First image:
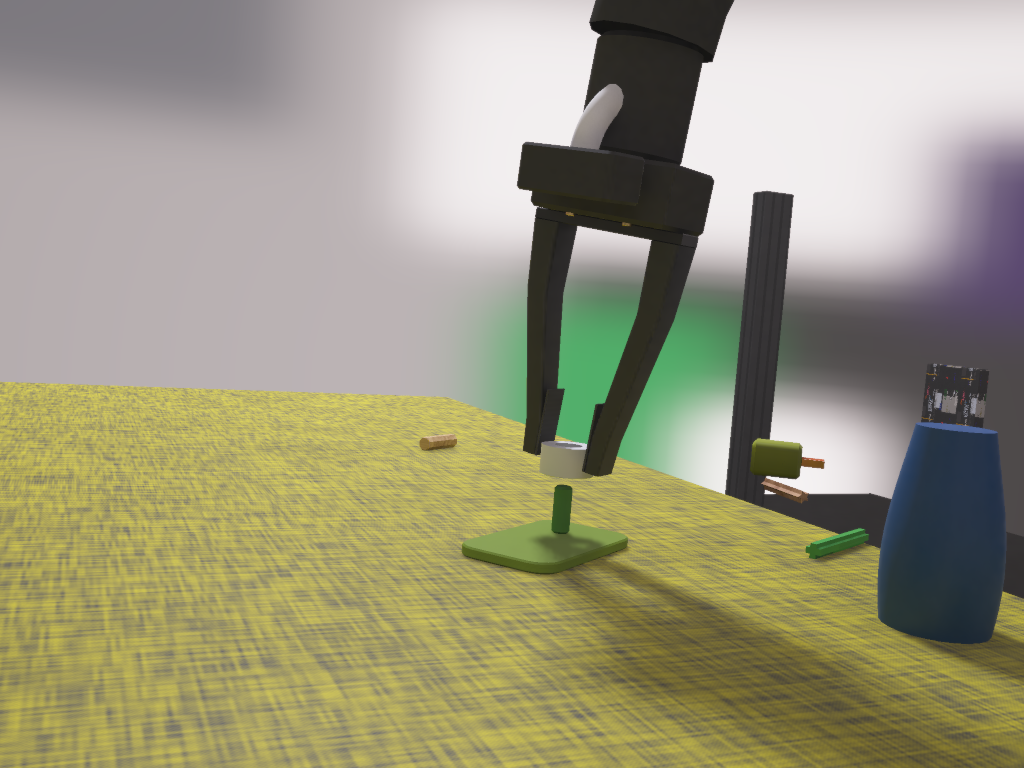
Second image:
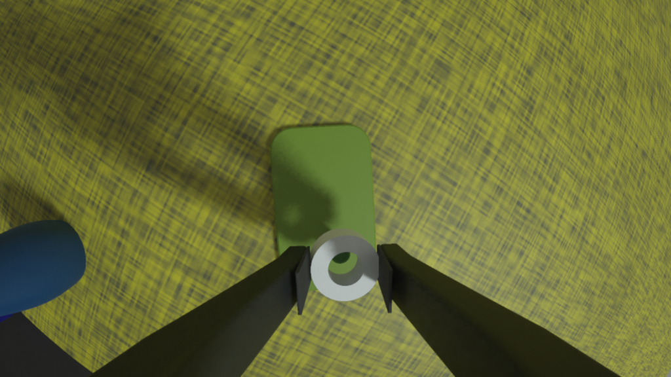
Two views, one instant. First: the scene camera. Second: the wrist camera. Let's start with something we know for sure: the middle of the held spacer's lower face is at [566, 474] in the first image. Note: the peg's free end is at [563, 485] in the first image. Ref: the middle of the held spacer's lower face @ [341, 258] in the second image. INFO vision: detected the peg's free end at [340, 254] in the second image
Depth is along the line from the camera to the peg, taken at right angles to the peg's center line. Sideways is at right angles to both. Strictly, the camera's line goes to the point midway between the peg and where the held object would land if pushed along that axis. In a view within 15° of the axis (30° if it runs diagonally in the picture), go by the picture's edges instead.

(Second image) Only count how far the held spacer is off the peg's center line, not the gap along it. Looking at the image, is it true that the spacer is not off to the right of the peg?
Yes
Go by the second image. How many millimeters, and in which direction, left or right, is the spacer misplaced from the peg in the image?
0.7 mm, left
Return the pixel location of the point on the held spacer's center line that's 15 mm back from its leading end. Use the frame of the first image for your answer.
[568, 446]
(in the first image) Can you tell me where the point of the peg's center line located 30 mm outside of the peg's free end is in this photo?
[568, 431]
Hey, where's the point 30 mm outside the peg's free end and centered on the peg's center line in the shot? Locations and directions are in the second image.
[351, 274]
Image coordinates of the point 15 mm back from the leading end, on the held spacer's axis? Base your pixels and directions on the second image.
[345, 268]
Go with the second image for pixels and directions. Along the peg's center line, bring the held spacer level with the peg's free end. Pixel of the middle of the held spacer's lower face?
[339, 255]
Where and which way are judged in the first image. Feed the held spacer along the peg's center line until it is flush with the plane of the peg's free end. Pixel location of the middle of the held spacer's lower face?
[565, 486]
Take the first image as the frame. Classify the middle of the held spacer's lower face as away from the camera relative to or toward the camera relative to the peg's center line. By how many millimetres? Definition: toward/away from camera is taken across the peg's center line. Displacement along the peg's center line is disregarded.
toward, 0.4 mm
